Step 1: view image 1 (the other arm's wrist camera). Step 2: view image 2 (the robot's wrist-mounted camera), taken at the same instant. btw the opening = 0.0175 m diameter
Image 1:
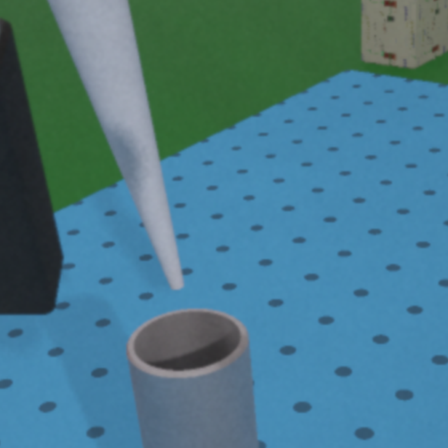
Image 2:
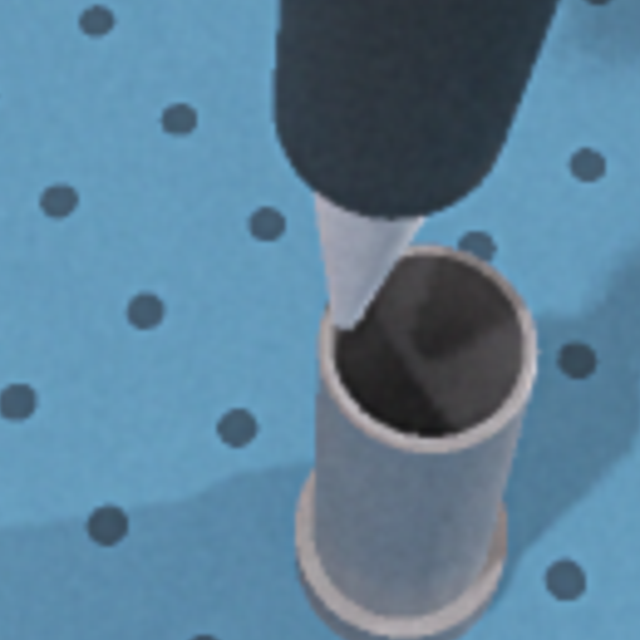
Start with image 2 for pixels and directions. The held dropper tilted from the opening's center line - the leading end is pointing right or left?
left
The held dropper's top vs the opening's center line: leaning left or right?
right
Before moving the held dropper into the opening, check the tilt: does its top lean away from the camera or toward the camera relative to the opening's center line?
toward
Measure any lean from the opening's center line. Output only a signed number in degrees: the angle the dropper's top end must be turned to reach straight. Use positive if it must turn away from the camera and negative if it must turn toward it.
8.2
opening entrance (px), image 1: (187, 339)
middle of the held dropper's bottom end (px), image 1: (177, 285)
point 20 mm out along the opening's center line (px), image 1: (172, 227)
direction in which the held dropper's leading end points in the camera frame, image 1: [0.21, 0.79, 0.57]
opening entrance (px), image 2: (428, 343)
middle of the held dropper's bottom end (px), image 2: (345, 316)
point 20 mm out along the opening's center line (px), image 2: (441, 251)
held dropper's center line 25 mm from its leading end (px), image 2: (362, 236)
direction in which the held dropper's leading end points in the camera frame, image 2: [-0.05, 0.43, 0.90]
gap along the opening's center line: 5.8 mm
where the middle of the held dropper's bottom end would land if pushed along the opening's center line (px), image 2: (343, 341)
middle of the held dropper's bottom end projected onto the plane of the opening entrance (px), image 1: (181, 315)
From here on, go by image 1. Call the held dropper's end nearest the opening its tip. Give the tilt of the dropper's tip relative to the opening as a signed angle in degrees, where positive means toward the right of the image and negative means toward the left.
+8.2°
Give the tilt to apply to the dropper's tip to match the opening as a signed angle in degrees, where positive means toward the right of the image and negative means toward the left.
-8.2°
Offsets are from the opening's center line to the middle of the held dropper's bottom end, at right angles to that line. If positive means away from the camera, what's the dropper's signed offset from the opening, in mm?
+7.6 mm
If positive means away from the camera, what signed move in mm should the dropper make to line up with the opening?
-7.6 mm
